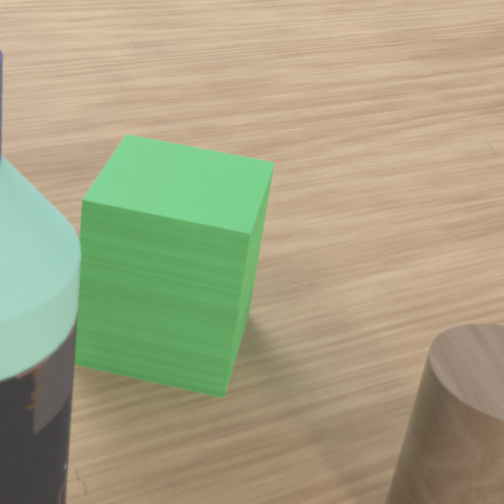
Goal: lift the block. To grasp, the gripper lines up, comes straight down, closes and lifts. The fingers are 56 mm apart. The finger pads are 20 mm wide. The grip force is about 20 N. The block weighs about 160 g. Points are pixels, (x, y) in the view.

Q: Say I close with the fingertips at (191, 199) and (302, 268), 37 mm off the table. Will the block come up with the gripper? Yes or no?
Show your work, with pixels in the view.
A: Way in: clear.
The fingers overlap it by 27 mm from their tips.
They meet a corner or a slope.
That's too steep for friction to hold.
Answer: No
